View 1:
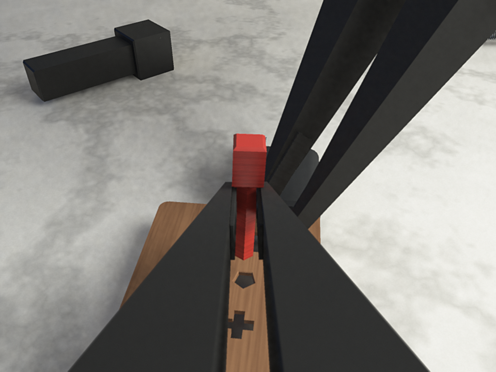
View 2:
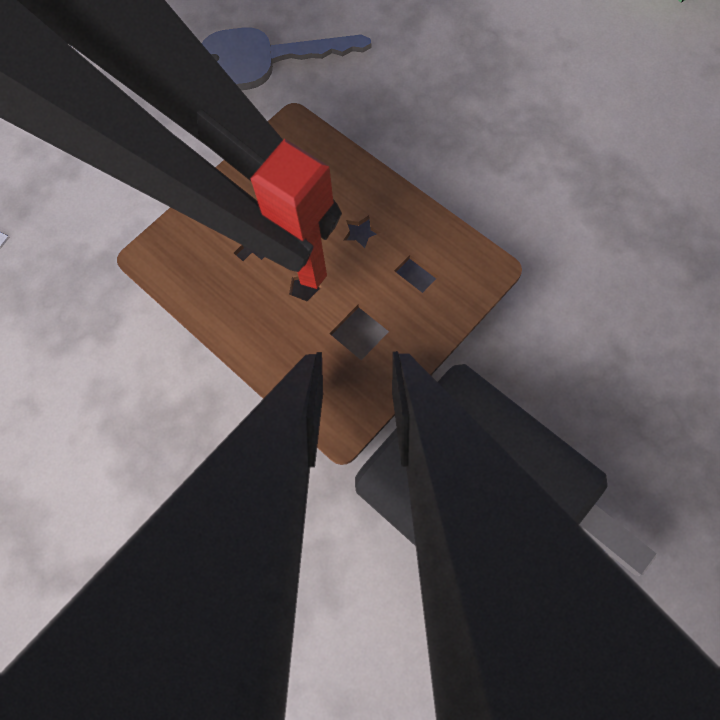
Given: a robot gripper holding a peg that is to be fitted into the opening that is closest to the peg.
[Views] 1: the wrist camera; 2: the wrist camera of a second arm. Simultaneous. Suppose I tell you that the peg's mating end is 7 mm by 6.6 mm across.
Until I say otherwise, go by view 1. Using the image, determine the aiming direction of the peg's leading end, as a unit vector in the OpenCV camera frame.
[-0.05, 0.82, 0.57]

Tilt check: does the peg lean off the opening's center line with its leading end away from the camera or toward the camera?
Toward

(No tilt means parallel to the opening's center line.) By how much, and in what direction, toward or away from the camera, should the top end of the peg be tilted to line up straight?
4.1° toward the camera

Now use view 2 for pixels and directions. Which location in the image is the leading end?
(312, 276)

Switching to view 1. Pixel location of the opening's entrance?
(244, 279)

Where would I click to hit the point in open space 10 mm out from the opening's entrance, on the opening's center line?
(244, 261)

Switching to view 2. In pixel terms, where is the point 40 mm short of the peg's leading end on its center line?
(294, 194)

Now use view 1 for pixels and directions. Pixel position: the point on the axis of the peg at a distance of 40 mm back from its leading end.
(248, 163)

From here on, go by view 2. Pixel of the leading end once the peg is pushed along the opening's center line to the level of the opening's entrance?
(316, 293)

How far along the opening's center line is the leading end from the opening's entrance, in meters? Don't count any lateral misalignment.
0.0096 m

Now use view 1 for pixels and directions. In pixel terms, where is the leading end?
(243, 254)

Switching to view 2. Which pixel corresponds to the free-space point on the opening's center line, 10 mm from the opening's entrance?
(299, 268)

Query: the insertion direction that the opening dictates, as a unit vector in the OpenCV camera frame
[0.05, 0.35, 0.94]

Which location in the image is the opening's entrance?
(304, 286)

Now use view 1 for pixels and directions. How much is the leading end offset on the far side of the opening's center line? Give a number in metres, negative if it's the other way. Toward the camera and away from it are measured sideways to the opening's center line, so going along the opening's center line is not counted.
0.0040

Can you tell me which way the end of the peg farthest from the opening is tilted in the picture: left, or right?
Right

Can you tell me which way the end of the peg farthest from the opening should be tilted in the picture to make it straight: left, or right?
Left

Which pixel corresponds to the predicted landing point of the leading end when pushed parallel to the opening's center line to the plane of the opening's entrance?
(243, 271)
